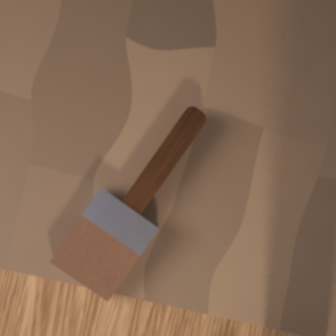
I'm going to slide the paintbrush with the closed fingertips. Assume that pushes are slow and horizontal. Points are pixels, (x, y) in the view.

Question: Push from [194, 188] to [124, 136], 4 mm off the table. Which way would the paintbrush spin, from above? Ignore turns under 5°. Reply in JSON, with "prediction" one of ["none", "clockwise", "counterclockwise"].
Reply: {"prediction": "counterclockwise"}
